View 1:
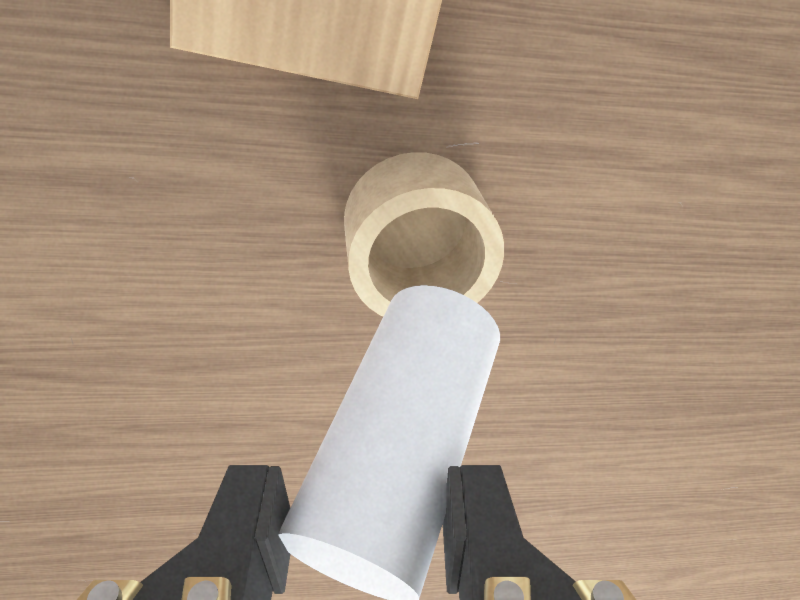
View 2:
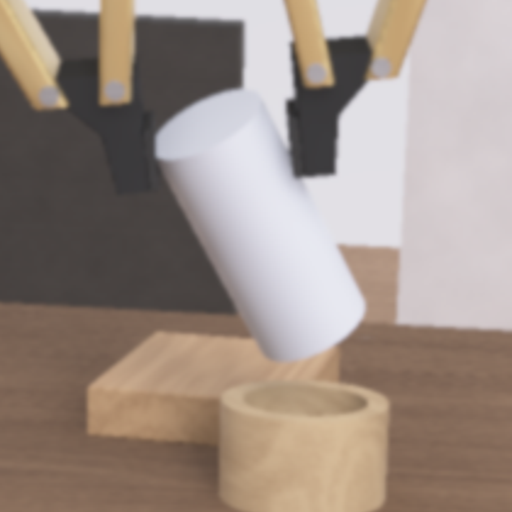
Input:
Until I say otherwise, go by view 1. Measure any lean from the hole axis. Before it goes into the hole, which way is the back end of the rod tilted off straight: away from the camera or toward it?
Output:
The back end is tilted 8° away from the camera.
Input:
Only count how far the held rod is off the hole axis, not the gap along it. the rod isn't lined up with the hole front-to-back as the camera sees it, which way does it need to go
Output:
forward, toward the camera
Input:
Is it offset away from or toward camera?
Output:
Away
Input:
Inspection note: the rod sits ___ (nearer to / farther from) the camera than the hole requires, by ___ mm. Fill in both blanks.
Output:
Farther from, 6 mm
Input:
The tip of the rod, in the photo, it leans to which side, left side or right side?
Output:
right
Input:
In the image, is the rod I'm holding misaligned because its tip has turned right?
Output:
Yes
